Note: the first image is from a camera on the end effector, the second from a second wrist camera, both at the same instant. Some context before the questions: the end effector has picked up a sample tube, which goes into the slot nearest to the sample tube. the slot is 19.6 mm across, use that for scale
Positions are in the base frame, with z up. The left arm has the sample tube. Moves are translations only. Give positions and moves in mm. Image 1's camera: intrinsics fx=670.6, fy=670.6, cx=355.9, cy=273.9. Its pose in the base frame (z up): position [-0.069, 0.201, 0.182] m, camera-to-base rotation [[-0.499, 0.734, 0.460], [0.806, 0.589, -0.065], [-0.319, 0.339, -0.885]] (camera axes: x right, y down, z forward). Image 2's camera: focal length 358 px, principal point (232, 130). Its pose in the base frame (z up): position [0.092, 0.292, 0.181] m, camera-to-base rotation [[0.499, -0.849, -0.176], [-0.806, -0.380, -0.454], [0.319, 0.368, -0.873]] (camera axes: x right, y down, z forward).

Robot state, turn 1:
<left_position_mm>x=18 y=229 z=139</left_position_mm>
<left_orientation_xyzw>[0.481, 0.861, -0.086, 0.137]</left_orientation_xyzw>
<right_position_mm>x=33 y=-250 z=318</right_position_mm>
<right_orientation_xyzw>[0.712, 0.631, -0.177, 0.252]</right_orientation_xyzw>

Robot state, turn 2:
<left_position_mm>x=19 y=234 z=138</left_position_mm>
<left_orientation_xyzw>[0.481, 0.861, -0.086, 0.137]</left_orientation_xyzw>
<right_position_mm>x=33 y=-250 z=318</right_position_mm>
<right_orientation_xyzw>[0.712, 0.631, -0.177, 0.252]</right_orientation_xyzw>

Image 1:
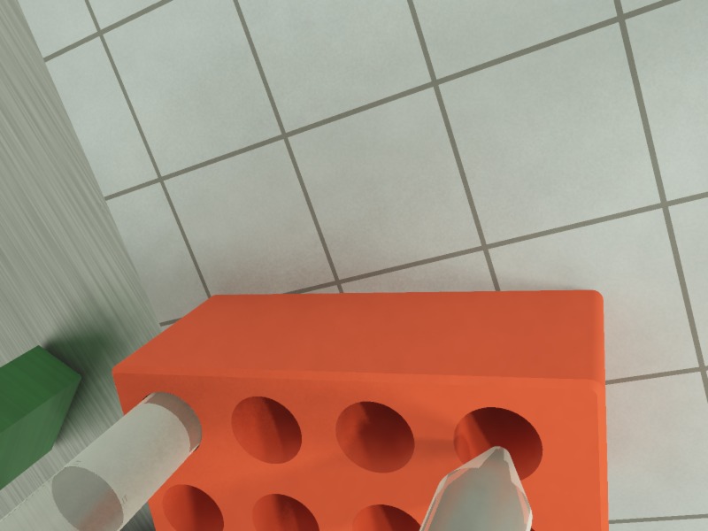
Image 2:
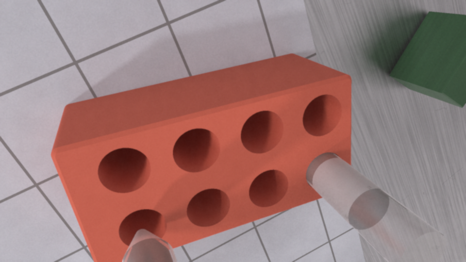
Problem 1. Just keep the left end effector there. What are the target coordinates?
x=19 y=234 z=138
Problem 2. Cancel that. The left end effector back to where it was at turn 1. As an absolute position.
x=18 y=229 z=139
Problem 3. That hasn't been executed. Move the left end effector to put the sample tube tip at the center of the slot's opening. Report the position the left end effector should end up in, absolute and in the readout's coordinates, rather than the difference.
x=19 y=233 z=135
